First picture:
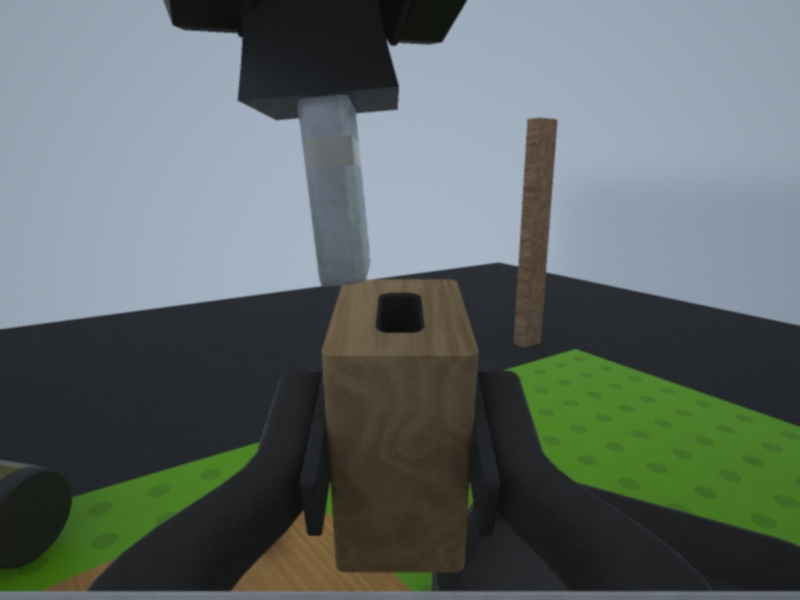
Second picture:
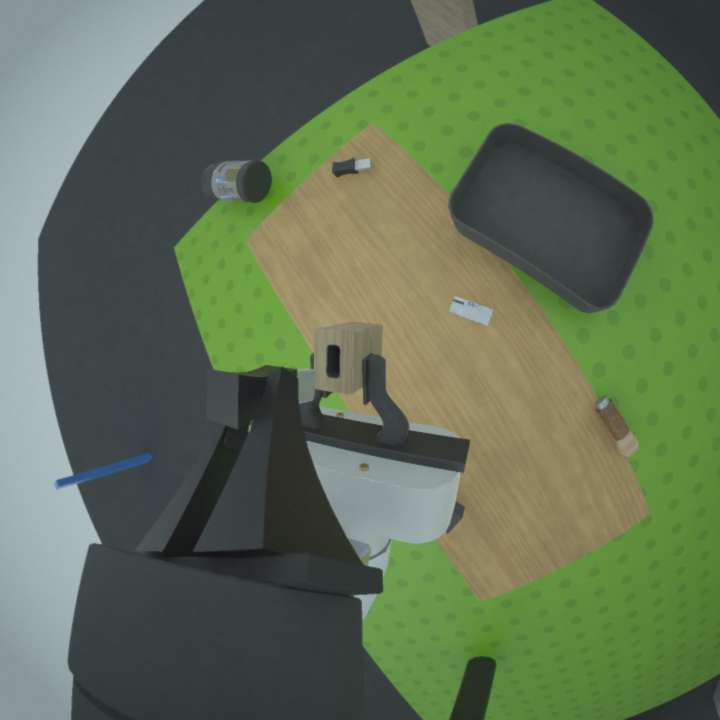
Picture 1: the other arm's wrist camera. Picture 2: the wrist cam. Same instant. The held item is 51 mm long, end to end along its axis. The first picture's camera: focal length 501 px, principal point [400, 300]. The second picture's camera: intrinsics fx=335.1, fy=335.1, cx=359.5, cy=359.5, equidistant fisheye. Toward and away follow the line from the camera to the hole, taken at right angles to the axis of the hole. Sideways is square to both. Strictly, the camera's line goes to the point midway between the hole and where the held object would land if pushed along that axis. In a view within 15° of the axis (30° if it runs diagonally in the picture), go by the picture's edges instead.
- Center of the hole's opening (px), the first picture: [399, 310]
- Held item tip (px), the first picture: [347, 274]
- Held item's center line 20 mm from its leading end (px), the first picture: [329, 113]
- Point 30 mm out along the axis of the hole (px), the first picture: [399, 104]
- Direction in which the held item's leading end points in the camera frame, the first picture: [0.08, 0.97, 0.23]
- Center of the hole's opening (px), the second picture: [333, 361]
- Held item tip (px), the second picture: [309, 384]
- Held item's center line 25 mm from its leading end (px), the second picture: [273, 390]
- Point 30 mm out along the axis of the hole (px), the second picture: [297, 376]
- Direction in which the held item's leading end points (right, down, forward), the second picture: [0.45, -0.03, 0.89]
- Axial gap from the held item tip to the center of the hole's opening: 9 mm
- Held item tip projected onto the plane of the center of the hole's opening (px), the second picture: [320, 379]
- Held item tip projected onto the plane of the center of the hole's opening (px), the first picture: [350, 338]

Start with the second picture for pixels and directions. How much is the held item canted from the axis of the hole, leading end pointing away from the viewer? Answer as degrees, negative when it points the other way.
0

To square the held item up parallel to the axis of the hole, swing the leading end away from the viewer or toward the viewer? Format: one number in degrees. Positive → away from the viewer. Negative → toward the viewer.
0

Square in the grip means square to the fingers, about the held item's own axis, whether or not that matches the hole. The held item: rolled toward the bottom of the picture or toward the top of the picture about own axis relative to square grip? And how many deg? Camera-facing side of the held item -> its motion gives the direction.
Down, 31°

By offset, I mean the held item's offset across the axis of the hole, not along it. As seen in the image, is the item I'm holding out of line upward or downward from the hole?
downward

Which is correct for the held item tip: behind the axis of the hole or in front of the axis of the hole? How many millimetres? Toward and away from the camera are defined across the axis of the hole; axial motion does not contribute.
Behind, 11 mm

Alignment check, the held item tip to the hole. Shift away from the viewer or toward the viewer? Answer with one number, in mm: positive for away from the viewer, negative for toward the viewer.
-11

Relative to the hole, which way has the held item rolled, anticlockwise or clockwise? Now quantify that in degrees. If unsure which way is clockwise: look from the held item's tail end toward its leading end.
Anticlockwise, 1°

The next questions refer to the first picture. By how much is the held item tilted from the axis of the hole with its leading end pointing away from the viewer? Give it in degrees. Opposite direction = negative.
-9

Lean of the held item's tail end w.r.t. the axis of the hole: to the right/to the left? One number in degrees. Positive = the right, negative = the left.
-4

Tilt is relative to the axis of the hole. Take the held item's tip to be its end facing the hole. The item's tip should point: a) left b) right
a

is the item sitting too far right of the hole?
no

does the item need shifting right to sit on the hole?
yes
